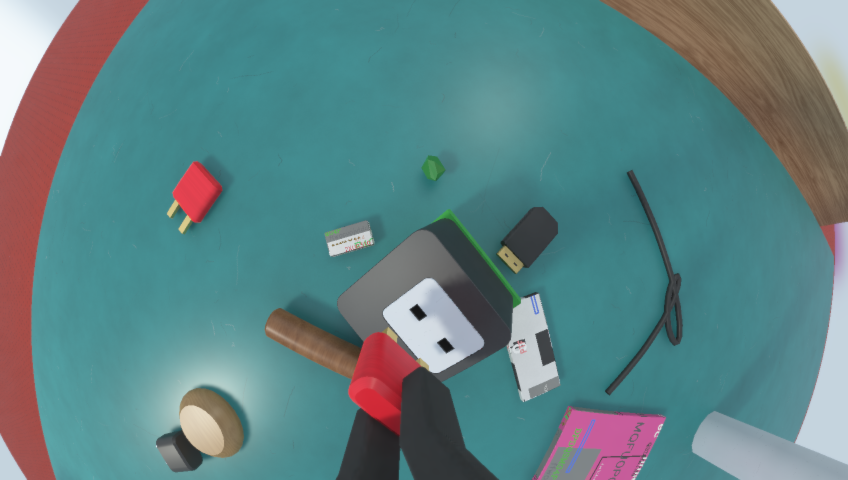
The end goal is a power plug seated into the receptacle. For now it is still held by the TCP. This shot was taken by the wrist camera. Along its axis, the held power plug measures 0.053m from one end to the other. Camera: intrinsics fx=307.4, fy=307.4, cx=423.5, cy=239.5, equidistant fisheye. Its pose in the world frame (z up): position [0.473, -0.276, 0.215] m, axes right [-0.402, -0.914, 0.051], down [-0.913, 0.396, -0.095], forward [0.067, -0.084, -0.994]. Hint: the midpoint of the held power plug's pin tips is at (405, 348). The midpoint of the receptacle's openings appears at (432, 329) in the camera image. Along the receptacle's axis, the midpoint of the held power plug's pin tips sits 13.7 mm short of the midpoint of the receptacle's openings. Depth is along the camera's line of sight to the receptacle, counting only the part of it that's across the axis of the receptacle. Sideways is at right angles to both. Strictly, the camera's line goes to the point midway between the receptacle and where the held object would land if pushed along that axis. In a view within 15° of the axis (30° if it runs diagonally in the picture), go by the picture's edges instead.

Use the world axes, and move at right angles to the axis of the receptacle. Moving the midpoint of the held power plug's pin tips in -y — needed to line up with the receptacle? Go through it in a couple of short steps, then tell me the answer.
Move right ≈ 5.5 mm, along [-0.82, -0.55, 0.15]
Move away from the camera ≈ -8.9 mm, along [-0.56, 0.72, -0.40]
y: 5.5 × -0.55 + -8.9 × 0.72 = -9.4 mm
Answer: Yes
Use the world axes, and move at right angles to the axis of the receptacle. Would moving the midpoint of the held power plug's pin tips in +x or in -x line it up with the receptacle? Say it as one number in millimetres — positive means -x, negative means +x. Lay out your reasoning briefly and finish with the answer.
Move right ≈ 5.5 mm, along [-0.82, -0.55, 0.15]
Move away from the camera ≈ -8.9 mm, along [-0.56, 0.72, -0.40]
x: 5.5 × -0.82 + -8.9 × -0.56 = 0.5 mm
Answer: -0.5
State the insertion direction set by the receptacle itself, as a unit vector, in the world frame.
[0.11, -0.41, -0.91]
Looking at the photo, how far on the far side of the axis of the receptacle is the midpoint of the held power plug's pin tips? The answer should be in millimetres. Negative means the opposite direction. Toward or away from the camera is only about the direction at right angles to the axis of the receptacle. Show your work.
Leading end at (405, 348), receptacle at (432, 329)
Gap along the axis ≈ 13.7 mm
Pushed straight in, it lands at (414, 336)
Its miss has a component of 14.7 px away from the camera
Scale that way ≈ 1.66 px/mm
Offset = 14.7 / 1.66 = 8.9 mm
Answer: 8.9
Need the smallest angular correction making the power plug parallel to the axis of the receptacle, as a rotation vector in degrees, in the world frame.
[-17, 5, -4]
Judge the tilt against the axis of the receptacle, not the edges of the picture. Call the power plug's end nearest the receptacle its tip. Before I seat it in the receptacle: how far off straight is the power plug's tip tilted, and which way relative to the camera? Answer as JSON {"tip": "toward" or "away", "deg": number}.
{"tip": "away", "deg": 11}
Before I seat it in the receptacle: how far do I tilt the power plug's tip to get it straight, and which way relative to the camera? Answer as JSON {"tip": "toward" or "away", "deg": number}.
{"tip": "toward", "deg": 11}
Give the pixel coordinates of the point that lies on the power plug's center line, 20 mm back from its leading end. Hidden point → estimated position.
(404, 371)
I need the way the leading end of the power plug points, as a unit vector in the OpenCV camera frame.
[-0.03, -0.15, 0.99]
